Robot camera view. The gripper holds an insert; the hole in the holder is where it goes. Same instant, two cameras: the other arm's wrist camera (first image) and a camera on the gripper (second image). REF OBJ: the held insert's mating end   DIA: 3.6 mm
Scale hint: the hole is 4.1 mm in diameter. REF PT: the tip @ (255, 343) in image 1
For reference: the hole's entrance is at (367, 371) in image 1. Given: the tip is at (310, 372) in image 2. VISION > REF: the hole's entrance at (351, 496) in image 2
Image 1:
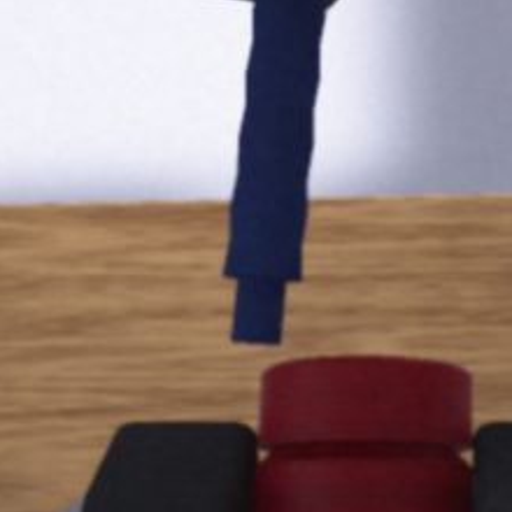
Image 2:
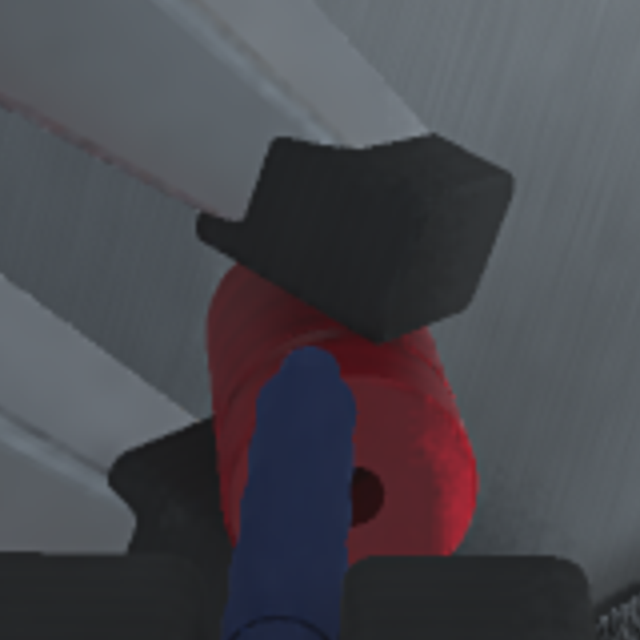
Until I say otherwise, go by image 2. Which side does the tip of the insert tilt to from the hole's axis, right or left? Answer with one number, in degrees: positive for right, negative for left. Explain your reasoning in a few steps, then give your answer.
Tip at (310, 372)
20 mm back along its center line: (289, 572)
If it were straight, that would be at (350, 567)
The difference has a component of 61.1 px left
At about 20.8 px/mm, that's 61.1 / 20.8 = 2.9 mm
Its rear end leans asin(2.9 / 20) = 8° that way, so its tip points right
So: +8
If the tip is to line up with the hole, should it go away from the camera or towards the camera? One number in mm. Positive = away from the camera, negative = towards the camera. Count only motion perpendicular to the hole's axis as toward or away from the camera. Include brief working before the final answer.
Image 2: tip at (310, 372), hole at (351, 496)
Image 1: tip at (255, 343), hole at (367, 371)
Let g be the gap along the axis, d the offset away from image 2's camera, and s the offset to the right in image 2
s ≈ -0.9 mm
In image 2 it looks -7.3 mm out along the axis: 0.52 g + 0.85 d + 0.01 s = -7.3
In image 1 it looks 1.8 mm out along the axis: 0.99 g - 0.06 d - 0.13 s = 1.8
Solving: g = 1.1 mm, d = -9.3 mm
So: +9.3
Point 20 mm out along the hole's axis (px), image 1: (373, 121)
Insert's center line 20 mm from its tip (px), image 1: (283, 71)
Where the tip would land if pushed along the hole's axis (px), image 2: (308, 364)
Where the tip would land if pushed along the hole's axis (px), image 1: (254, 359)
